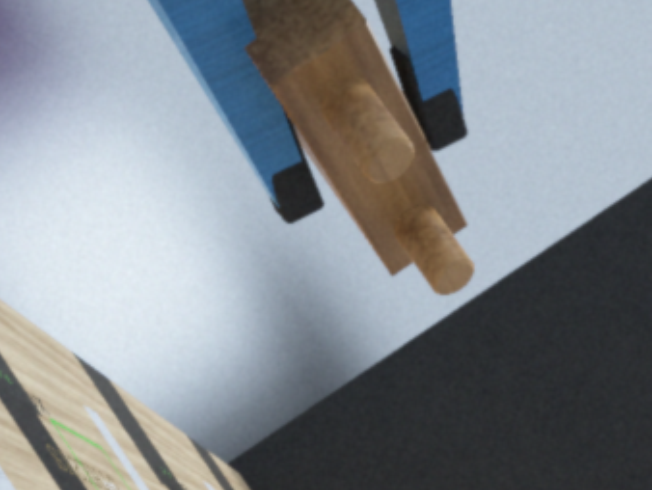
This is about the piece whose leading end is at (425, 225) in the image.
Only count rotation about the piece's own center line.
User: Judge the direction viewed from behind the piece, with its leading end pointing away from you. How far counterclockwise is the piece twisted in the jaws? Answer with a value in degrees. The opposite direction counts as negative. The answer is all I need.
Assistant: -12
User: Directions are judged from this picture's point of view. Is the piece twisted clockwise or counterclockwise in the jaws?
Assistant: Counterclockwise
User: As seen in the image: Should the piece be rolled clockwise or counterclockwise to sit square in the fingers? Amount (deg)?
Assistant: Clockwise, 12 degrees
